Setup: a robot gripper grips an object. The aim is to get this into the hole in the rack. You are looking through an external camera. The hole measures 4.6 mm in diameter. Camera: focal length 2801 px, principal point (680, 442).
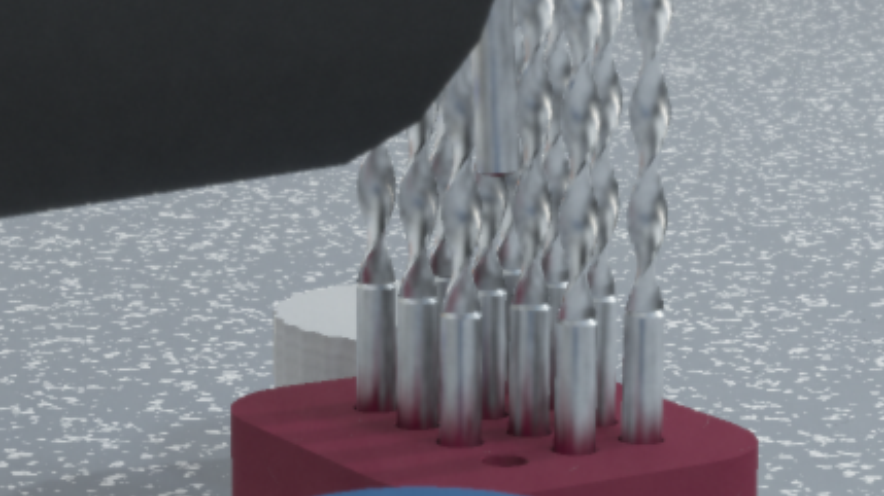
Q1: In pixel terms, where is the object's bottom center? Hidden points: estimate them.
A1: (498, 172)
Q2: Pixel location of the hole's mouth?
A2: (505, 460)
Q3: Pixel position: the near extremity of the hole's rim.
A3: (505, 466)
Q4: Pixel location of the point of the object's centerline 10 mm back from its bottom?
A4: (493, 67)
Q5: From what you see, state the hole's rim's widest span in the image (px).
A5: 48 px
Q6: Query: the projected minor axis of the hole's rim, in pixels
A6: 12 px
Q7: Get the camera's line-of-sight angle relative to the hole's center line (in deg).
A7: 75°
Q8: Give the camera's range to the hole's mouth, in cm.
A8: 27.2 cm
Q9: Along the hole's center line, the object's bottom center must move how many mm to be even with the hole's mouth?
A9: 28.2 mm
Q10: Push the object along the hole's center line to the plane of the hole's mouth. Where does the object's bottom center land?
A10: (495, 461)
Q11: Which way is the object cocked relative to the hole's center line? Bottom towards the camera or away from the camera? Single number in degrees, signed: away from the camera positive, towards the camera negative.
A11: 3
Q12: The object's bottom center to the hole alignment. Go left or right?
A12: Right
